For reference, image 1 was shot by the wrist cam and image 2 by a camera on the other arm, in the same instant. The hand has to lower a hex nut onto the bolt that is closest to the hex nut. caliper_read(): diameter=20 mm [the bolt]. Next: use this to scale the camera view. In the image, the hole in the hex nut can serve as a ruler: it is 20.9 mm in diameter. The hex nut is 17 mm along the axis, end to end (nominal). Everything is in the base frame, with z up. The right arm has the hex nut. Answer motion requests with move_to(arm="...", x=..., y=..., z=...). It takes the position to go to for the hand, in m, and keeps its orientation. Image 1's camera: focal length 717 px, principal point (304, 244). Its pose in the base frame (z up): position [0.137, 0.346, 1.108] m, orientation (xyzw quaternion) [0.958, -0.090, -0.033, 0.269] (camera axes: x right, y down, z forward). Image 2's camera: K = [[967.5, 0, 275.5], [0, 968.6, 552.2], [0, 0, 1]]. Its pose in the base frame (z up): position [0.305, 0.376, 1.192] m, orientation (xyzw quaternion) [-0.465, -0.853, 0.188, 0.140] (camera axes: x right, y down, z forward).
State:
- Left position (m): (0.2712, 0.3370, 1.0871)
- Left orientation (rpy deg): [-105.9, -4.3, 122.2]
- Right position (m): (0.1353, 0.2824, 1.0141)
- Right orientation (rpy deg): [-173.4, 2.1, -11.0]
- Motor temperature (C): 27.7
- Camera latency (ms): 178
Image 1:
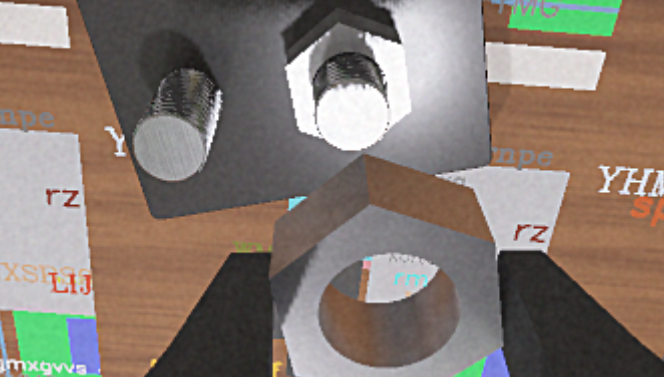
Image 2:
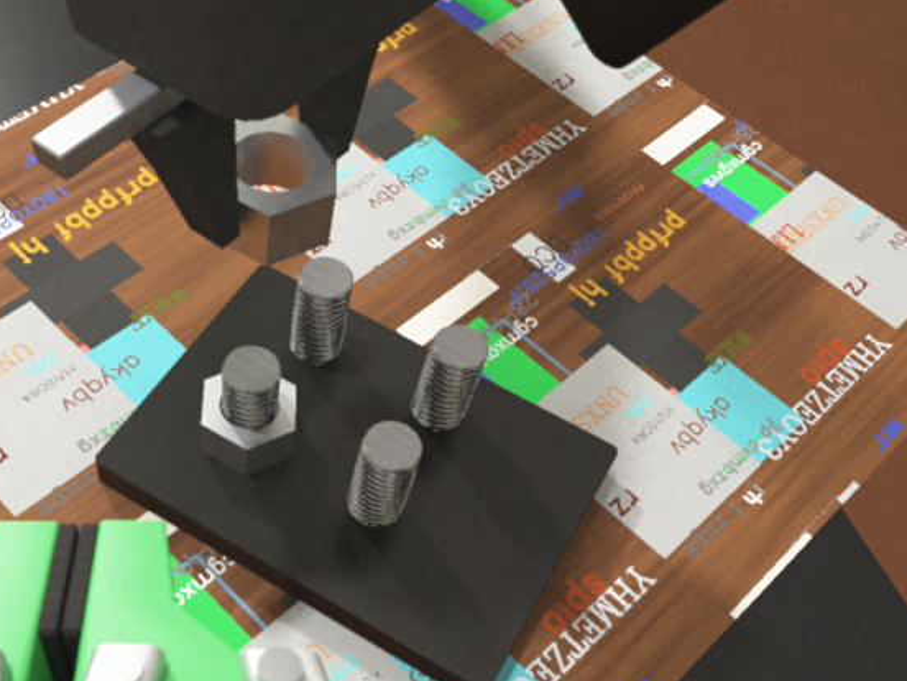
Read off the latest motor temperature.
27.7 C
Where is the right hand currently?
(0.1353, 0.2824, 1.0141)
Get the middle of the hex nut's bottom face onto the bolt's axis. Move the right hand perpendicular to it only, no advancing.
move_to(arm="right", x=0.1330, y=0.2795, z=1.0141)
